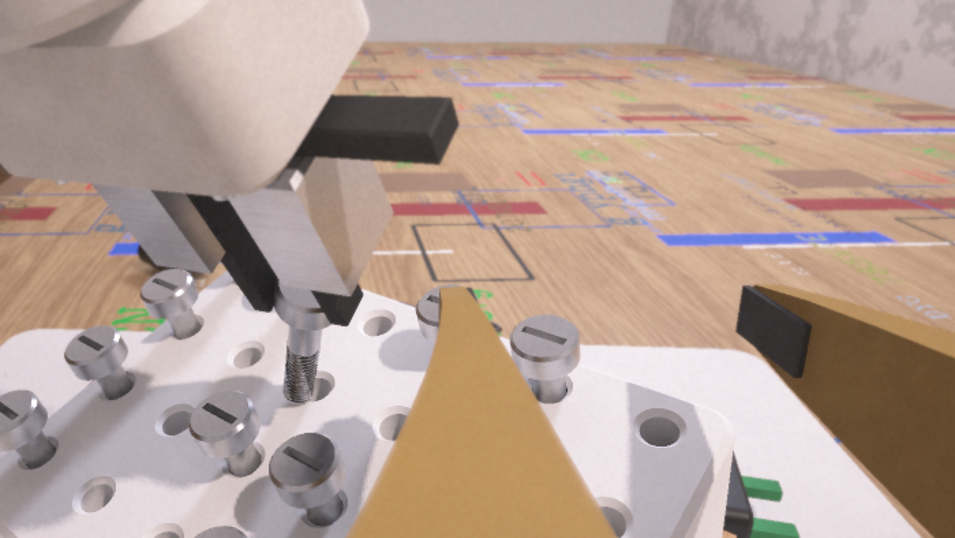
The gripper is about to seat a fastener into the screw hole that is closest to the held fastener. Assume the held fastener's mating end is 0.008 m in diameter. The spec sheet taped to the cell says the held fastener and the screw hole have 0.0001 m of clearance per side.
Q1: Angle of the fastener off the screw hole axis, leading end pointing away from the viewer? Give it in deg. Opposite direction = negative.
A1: 15

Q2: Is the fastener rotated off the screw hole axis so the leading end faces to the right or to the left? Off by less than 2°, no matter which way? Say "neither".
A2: Left

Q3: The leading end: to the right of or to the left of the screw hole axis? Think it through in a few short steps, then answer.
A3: Leading end at (298, 392), screw hole at (314, 386)
Gap along the axis ≈ 1.5 mm
Pushed straight in, it lands at (300, 396)
Its miss has a component of 17.1 px to the left
Scale that way ≈ 3.94 px/mm
Offset = 17.1 / 3.94 = 4.3 mm
Answer: Left

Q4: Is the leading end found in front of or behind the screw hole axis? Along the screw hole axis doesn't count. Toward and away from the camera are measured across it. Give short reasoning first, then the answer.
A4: Leading end at (298, 392), screw hole at (314, 386)
Gap along the axis ≈ 1.5 mm
Pushed straight in, it lands at (300, 396)
Its miss has a component of 3.6 px toward the viewer
Scale that way ≈ 2.7 px/mm
Offset = 3.6 / 2.7 = 1.3 mm
Answer: In front
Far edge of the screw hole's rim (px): (310, 376)
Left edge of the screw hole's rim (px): (299, 392)
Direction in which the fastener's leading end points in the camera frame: [-0.14, 0.66, 0.74]
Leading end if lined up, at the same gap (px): (312, 382)
